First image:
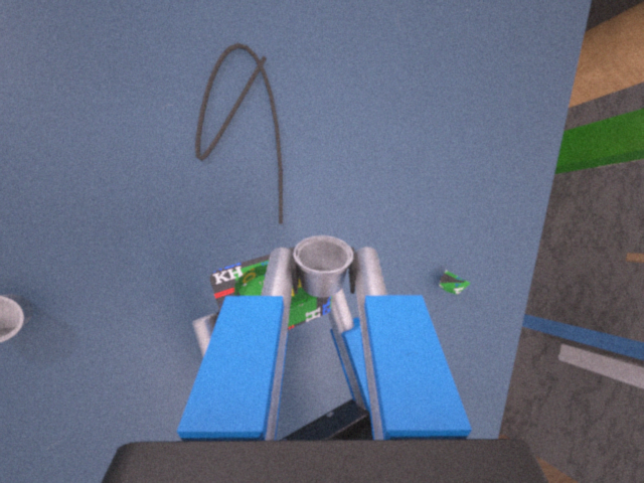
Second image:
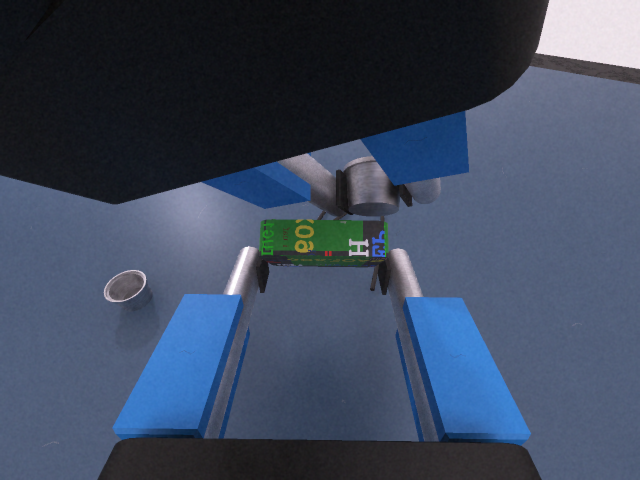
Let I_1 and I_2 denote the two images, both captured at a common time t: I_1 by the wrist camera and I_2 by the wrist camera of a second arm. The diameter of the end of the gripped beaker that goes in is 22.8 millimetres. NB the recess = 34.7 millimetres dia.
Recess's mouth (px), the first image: (266, 285)
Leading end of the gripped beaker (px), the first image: (321, 281)
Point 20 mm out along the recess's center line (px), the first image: (262, 256)
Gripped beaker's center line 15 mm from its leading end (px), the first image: (323, 259)
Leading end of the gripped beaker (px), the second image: (373, 210)
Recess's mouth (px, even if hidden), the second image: (318, 230)
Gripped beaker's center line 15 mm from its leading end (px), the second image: (373, 178)
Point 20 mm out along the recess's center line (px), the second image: (319, 193)
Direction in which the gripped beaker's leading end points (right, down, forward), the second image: [-0.05, 0.99, -0.16]
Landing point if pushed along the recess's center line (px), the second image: (373, 222)
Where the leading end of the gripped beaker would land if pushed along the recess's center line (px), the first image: (321, 289)

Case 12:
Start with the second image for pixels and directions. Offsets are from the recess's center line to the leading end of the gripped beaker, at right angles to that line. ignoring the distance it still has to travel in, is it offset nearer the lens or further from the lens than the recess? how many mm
nearer the lens, 15.1 mm

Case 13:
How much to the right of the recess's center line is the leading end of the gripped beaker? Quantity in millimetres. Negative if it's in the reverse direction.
26.4

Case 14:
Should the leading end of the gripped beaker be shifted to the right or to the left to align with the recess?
Left

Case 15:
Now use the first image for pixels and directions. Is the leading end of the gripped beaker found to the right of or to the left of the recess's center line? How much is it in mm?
Right, 29.5 mm

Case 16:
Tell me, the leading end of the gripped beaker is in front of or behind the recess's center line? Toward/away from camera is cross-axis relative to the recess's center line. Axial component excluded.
In front

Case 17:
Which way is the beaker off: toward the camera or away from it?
Toward the camera, 7.2 mm.
